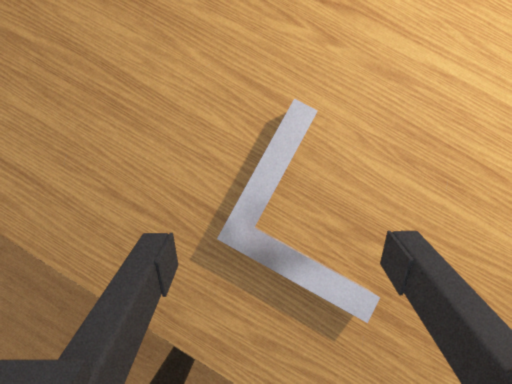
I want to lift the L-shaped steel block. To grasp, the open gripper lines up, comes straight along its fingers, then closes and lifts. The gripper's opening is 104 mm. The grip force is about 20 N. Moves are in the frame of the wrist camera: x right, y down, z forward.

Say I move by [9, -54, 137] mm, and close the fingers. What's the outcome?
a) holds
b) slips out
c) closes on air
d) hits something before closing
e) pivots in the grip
e
